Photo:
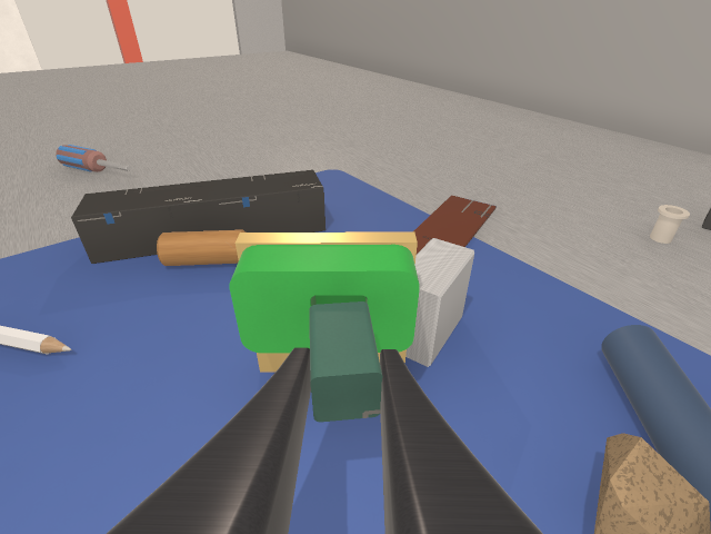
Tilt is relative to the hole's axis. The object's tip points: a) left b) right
a
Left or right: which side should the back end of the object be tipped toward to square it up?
Left
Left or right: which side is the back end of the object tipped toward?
Right
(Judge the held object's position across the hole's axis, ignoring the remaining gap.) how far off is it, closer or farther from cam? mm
closer, 3.8 mm
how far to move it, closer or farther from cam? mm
farther, 3.8 mm
